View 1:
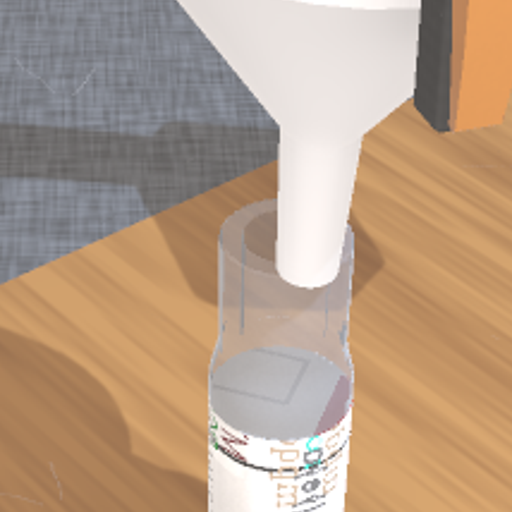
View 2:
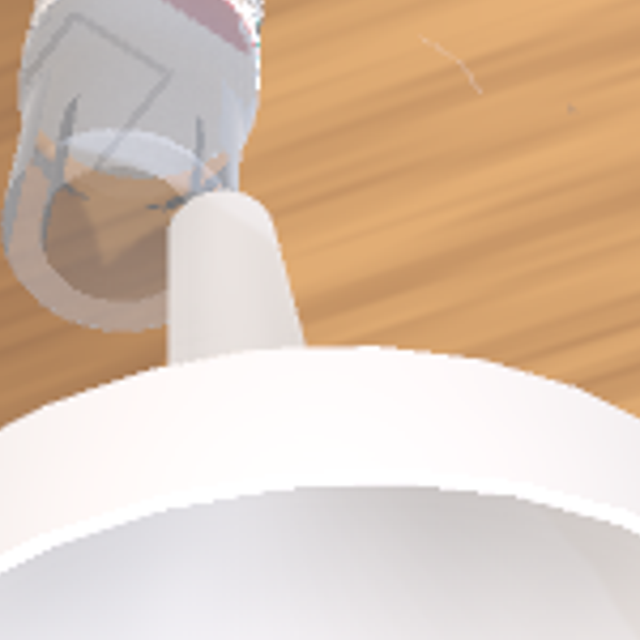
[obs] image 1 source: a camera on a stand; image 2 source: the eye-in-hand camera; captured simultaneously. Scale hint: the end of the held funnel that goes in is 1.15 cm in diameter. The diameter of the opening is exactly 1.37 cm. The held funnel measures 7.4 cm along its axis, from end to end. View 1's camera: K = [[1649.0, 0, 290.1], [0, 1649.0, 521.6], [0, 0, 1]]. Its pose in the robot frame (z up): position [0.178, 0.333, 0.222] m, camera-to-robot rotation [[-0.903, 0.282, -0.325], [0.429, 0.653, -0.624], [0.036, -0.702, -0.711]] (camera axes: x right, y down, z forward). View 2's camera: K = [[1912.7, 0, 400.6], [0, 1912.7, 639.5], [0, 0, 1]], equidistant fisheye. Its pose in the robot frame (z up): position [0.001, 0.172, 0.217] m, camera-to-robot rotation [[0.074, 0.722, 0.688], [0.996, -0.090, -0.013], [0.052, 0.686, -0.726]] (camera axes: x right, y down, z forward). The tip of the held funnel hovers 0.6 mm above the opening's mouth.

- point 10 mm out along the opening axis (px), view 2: [110, 298]
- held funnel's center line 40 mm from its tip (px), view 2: [260, 532]
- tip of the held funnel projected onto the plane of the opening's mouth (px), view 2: [221, 233]
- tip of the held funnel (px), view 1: [307, 266]
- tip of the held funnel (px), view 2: [220, 236]
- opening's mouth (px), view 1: [287, 235]
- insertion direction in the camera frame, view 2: [-0.05, -0.69, 0.73]
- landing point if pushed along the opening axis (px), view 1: [307, 269]
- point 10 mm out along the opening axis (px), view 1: [289, 179]
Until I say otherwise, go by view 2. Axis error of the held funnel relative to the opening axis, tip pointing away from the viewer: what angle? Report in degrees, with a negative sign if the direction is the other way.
+1
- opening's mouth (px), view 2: [118, 235]
